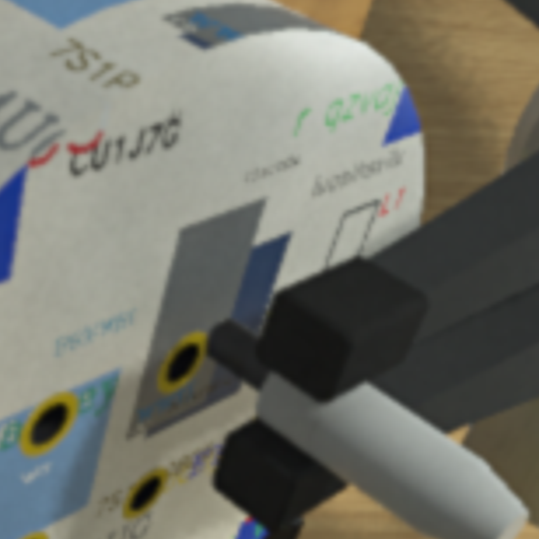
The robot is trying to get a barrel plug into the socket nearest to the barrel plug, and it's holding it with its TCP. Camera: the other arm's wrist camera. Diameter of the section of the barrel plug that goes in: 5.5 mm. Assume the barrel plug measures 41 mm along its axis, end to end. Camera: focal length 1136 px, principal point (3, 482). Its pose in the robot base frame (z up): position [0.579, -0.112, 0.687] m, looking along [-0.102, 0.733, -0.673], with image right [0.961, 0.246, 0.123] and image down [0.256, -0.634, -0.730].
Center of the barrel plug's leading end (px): (215, 334)
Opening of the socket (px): (182, 362)
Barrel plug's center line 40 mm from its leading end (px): (500, 532)
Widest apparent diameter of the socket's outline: 49 px
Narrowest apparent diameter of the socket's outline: 22 px
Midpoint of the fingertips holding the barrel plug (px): (273, 419)
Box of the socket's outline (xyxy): [165, 342, 199, 383]
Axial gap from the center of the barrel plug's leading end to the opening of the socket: 4 mm
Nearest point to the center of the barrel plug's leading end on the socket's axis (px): (203, 377)
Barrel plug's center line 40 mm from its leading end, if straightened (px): (500, 532)
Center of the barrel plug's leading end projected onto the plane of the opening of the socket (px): (194, 319)
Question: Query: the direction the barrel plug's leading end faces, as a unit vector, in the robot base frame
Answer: [-0.81, 0.58, 0.00]
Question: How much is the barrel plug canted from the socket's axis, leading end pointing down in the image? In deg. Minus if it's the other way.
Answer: 0
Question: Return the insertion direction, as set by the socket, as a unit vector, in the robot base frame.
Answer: [-0.81, 0.58, 0.00]
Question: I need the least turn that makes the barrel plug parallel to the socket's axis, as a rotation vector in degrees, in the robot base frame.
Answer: [0, 0, 0]
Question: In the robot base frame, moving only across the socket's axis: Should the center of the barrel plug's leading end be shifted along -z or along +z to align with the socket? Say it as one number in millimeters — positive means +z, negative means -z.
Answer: -7
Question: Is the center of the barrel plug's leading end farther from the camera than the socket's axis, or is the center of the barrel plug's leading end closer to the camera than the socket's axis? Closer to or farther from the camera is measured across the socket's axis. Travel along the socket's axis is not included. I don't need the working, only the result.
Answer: Closer
